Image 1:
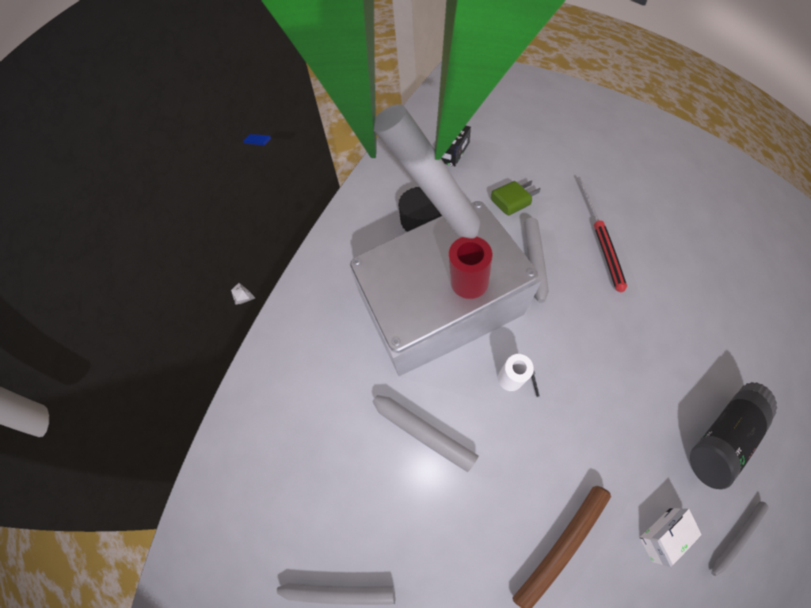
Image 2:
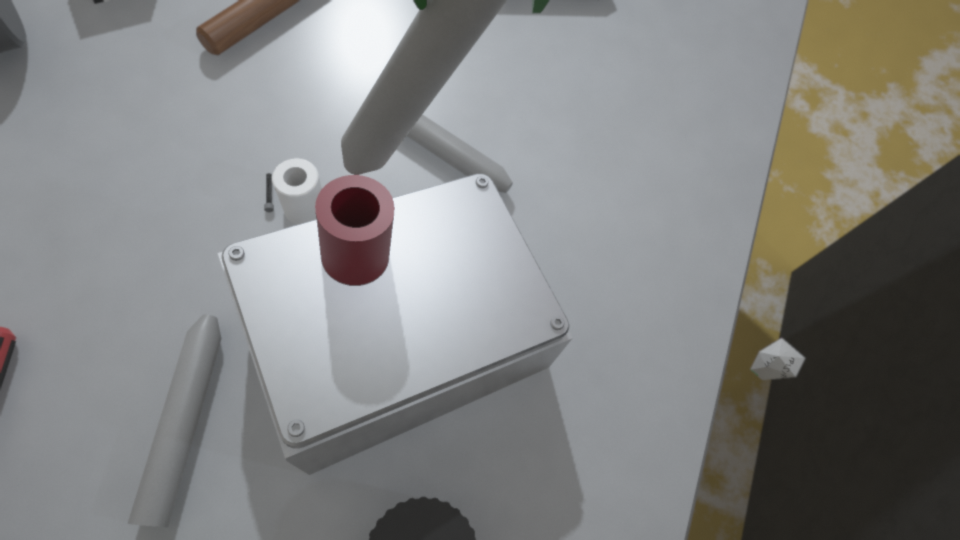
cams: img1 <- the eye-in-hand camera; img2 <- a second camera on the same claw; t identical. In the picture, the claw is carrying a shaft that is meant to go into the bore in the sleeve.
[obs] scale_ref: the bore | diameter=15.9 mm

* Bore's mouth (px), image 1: (470, 253)
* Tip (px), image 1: (472, 233)
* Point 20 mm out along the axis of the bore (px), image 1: (471, 233)
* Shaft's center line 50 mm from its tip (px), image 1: (431, 174)
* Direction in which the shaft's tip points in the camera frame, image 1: [0.49, 0.34, 0.80]
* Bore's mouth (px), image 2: (355, 207)
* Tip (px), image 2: (353, 165)
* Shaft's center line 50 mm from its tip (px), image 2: (432, 49)
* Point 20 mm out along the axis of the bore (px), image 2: (355, 171)
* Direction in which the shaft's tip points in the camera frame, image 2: [-0.53, 0.41, 0.74]
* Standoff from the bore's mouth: 21.3 mm
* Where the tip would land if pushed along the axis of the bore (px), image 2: (353, 204)
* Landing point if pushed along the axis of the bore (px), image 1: (471, 254)

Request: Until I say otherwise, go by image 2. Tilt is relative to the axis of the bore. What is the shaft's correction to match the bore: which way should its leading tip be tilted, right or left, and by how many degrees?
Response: Right, 21 degrees

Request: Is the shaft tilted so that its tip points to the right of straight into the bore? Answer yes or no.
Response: no

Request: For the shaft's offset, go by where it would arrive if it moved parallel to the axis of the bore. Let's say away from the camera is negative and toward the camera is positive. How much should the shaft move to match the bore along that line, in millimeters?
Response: +1.0 mm

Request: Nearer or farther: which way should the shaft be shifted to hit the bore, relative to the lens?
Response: Nearer

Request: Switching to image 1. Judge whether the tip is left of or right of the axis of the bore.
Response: Right

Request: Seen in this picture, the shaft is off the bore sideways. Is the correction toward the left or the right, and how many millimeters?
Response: Toward the left, 0.8 mm
